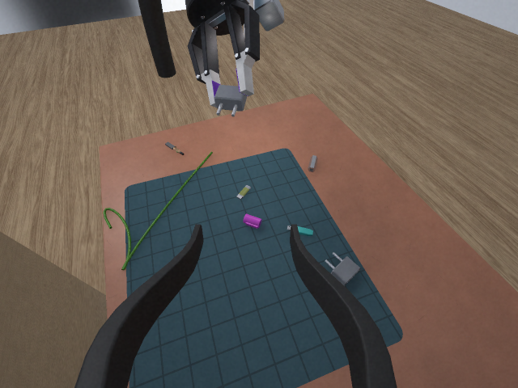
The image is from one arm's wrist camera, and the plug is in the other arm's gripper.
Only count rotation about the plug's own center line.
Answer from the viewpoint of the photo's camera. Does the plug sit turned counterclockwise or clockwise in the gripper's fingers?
clockwise
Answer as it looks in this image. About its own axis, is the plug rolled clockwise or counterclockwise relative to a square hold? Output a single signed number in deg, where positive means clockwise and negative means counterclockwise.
30
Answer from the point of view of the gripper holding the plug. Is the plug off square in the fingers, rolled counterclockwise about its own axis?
yes
